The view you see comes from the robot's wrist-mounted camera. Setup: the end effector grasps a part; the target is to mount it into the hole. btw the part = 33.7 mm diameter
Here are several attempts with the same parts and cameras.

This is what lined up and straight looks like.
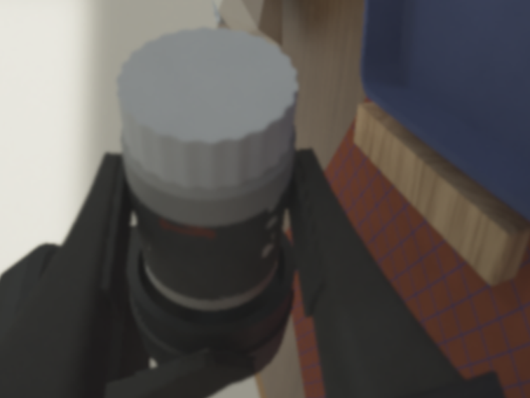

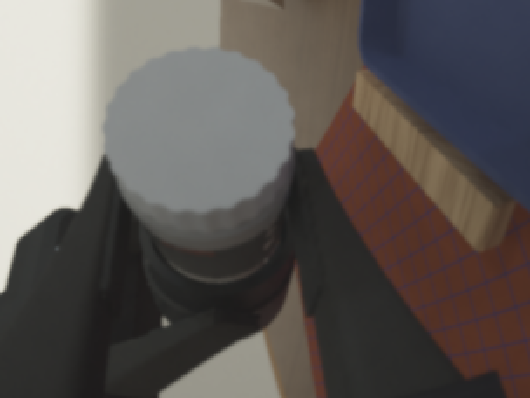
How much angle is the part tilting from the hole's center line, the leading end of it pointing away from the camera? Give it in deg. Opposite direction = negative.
12
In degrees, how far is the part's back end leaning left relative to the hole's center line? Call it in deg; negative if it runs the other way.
2
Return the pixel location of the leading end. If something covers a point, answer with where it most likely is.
(218, 226)
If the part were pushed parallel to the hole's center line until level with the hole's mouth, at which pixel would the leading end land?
(218, 232)
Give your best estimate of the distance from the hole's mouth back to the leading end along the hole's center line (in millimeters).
4.4 mm

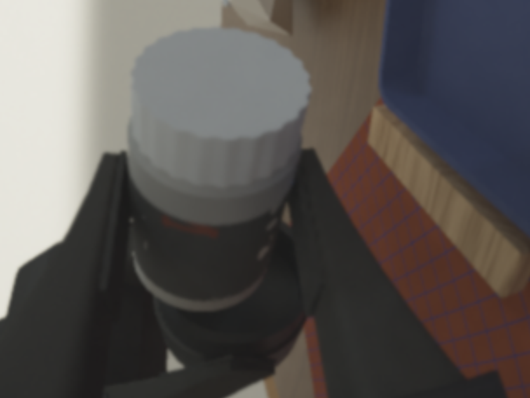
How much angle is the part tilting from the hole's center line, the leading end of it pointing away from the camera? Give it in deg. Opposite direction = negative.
-5
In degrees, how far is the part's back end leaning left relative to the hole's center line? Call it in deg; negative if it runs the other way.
-5
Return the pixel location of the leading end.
(200, 258)
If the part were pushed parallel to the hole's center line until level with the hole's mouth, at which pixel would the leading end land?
(201, 271)
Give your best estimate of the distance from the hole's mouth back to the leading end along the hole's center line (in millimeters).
9.0 mm

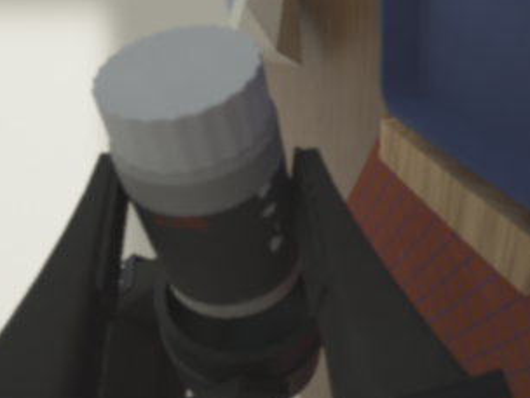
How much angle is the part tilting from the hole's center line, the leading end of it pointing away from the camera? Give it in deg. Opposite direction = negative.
-4
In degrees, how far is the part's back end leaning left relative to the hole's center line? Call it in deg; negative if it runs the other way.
6
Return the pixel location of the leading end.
(235, 266)
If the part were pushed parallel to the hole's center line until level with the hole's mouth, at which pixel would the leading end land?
(237, 279)
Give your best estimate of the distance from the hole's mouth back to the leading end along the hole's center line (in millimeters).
7.4 mm

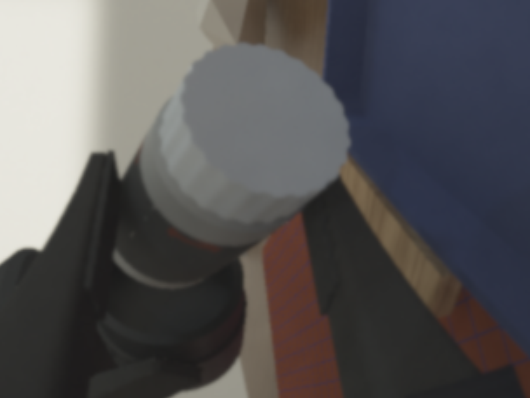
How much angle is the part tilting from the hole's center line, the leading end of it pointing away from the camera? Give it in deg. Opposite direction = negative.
16
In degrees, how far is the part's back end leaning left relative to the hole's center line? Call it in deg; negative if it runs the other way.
-18
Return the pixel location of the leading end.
(164, 231)
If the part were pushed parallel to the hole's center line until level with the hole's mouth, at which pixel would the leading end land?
(167, 258)
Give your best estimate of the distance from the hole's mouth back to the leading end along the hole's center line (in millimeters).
15.1 mm

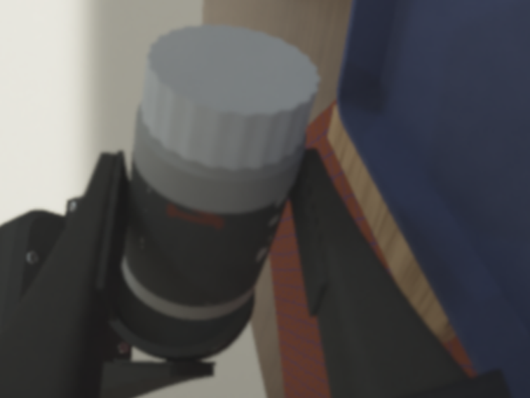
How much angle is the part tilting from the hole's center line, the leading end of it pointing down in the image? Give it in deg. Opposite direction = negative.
24
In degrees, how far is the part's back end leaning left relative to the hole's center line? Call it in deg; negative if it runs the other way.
-9
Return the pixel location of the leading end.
(190, 269)
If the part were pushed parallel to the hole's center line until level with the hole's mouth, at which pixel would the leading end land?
(192, 280)
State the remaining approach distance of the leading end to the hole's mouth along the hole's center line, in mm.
Hard to tell from nearly end-on: probably 14 to 31 mm. A look from the side would help.
